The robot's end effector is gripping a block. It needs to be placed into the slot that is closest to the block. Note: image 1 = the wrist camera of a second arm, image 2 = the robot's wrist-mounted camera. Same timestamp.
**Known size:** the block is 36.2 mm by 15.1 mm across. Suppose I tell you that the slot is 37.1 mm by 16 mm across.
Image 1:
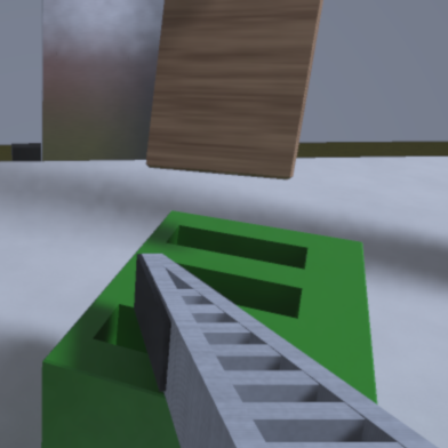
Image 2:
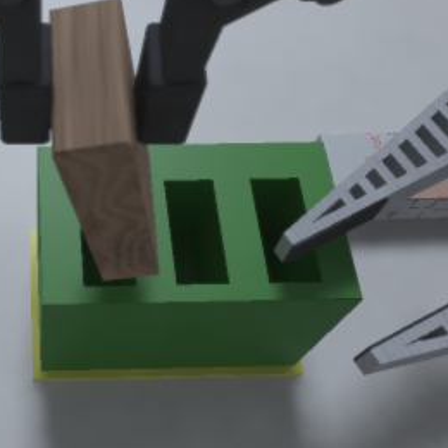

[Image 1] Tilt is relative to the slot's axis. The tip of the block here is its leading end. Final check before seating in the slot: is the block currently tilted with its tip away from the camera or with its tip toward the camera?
It is tilted with its tip 14.1° toward the camera.
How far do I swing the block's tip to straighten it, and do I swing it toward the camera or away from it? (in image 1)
14.1°, away from the camera
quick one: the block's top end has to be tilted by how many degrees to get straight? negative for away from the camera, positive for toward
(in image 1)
+14.1°
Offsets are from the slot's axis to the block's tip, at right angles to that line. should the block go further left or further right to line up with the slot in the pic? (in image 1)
further right
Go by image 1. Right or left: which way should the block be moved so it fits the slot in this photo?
right
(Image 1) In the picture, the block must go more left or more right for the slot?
More right
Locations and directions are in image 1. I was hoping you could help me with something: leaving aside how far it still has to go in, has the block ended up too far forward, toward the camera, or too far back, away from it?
forward
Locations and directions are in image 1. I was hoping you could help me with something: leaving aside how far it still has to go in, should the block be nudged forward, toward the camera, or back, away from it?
back
